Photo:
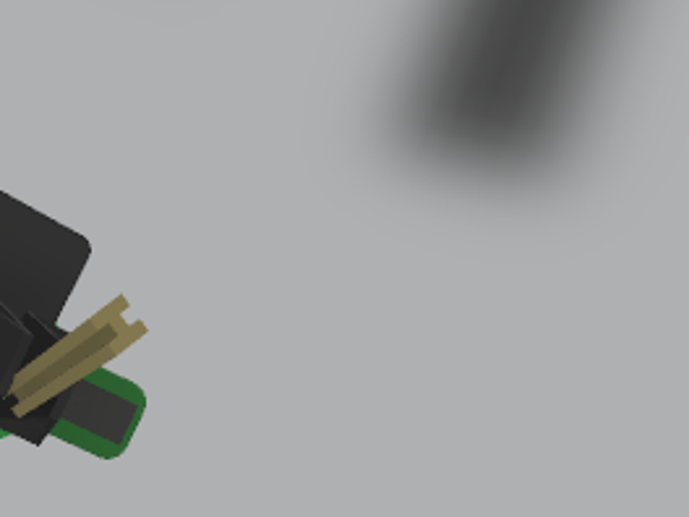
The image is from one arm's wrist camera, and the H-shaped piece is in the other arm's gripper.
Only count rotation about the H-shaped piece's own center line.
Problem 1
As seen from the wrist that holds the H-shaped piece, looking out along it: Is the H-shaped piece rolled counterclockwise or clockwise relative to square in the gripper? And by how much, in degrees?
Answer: 30 degrees counterclockwise
